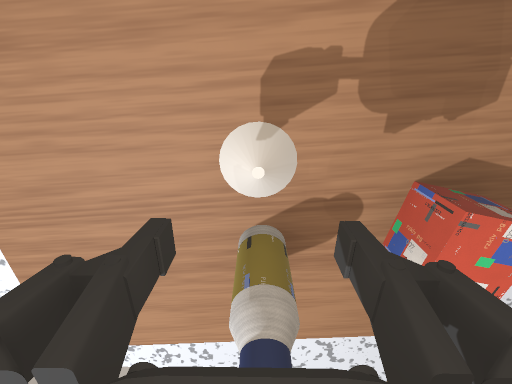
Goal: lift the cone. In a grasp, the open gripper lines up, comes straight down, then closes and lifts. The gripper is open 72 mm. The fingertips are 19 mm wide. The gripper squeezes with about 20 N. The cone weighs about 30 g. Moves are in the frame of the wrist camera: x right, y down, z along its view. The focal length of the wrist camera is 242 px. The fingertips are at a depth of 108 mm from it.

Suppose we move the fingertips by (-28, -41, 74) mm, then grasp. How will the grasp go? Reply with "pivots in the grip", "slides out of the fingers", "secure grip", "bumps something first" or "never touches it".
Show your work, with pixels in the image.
Open fingertips: (170, 163) and (266, 164)
Their height above the table: 15 mm
Way in: a finger hits the cone at (267, 171).
Answer: bumps something first

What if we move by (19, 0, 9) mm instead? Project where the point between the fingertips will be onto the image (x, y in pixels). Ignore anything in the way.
(294, 233)

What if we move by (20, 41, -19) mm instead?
(308, 359)
